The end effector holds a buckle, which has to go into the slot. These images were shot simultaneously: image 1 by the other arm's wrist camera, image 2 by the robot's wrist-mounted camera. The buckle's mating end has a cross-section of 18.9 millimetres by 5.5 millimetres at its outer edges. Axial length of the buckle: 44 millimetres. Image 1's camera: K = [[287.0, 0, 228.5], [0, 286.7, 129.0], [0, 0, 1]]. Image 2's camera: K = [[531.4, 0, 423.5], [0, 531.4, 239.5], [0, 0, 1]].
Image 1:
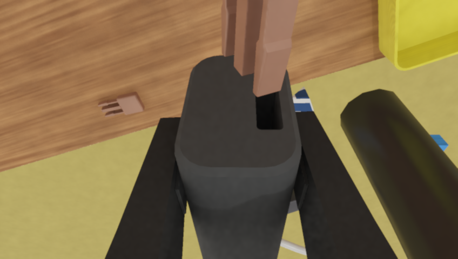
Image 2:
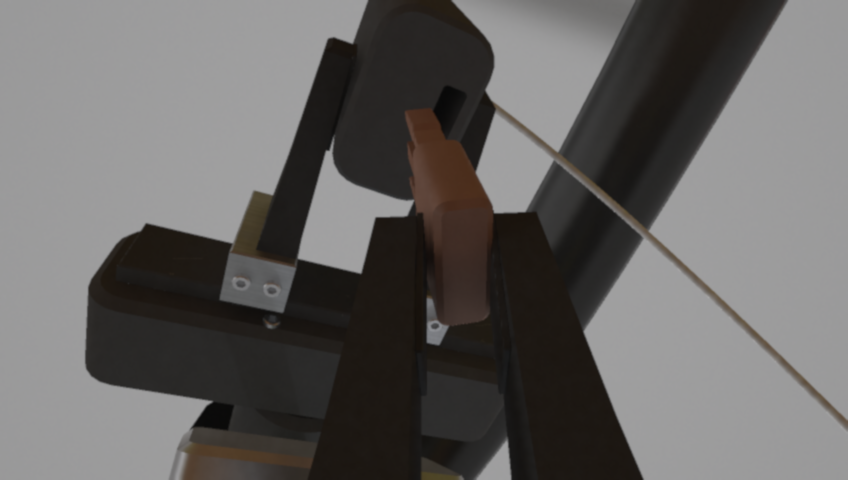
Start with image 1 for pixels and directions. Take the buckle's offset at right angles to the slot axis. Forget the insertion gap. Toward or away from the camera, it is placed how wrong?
Too much toward the camera

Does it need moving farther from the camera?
Yes.

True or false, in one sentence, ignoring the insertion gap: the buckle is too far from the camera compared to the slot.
False, it is not too far from the camera.

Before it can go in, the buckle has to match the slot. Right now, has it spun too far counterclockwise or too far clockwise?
counterclockwise

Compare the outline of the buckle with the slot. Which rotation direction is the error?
Counterclockwise

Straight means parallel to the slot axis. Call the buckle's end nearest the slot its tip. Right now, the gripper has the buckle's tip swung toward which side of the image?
Left

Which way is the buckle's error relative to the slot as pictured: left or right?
Left

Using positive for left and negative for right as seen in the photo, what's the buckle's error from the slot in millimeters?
+4.5 mm

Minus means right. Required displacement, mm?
-4.5 mm
